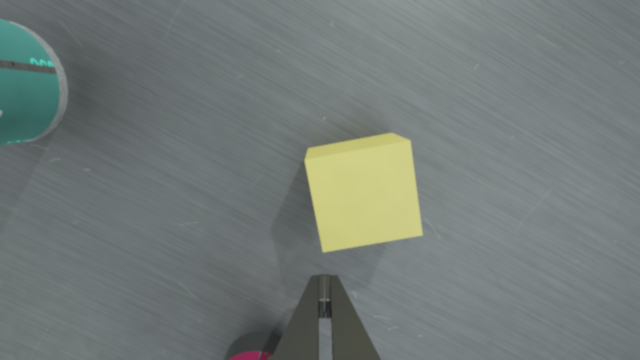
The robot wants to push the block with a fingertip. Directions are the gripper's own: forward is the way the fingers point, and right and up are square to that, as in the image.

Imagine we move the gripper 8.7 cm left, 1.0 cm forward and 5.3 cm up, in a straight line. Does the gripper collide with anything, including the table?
No.

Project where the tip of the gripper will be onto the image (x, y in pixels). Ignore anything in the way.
(104, 160)

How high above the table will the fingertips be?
2.4 cm
